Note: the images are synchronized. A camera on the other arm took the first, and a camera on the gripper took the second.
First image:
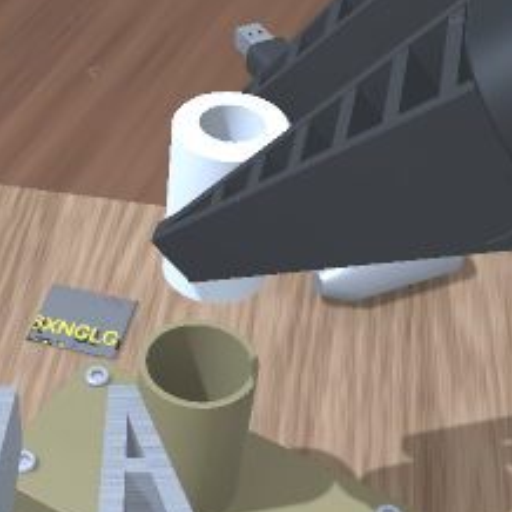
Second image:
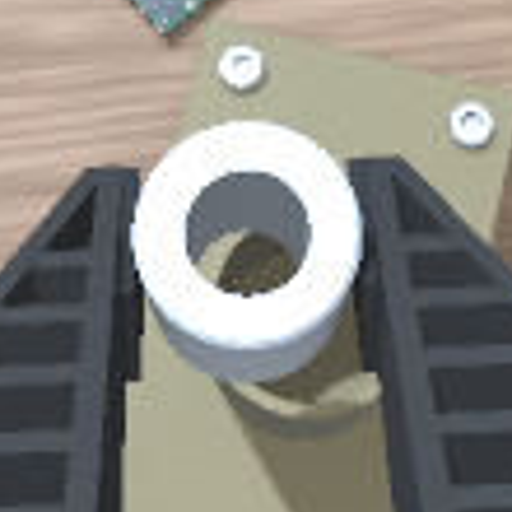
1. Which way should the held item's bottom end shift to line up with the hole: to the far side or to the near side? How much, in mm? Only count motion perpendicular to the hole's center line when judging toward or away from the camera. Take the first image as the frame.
far side, 6.3 mm
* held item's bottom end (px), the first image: [214, 267]
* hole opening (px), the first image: [198, 362]
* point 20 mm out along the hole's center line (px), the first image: [208, 278]
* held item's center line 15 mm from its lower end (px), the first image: [224, 187]
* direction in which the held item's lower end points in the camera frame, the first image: [-0.02, 0.67, 0.74]
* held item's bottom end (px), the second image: [246, 284]
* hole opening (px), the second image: [310, 305]
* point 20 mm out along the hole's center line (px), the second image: [317, 275]
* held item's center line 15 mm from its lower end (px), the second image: [247, 256]
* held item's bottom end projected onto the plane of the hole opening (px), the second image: [247, 325]
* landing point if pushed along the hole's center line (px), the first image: [200, 389]
